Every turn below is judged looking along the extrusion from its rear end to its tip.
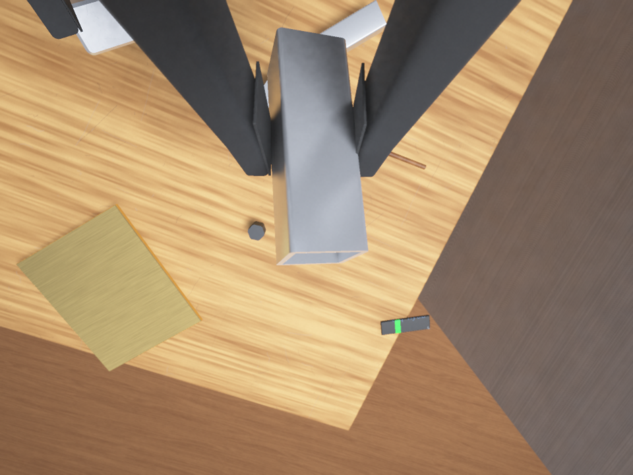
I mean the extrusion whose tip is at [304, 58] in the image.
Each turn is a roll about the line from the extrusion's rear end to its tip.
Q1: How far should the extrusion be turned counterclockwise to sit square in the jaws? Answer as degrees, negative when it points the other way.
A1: 16
